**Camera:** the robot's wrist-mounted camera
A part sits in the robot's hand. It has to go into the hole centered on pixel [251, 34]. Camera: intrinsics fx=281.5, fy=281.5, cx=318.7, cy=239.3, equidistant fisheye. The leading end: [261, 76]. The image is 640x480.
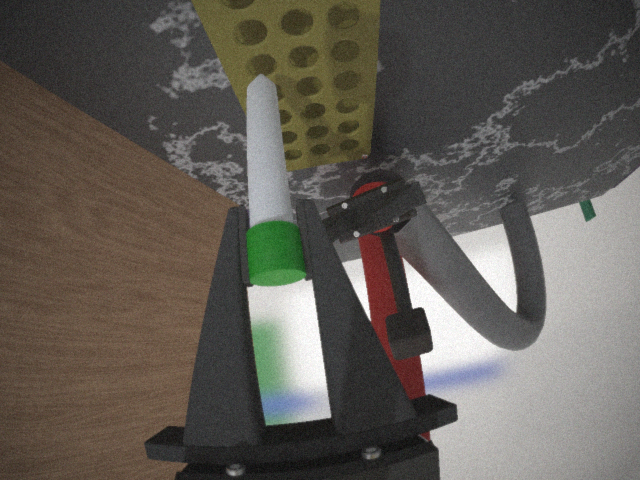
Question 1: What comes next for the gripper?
Swing the part's tail end 6° away from the camera, pivoting on its leading end. Move the part 4.9 mm left and 10.8 mm towards the camera. Then guide it straight in.
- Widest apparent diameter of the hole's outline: 32 px
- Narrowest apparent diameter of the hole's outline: 26 px
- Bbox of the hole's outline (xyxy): [235, 20, 267, 46]
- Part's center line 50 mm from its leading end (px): [265, 153]
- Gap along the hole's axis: 23.6 mm
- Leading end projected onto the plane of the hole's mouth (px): [260, 50]
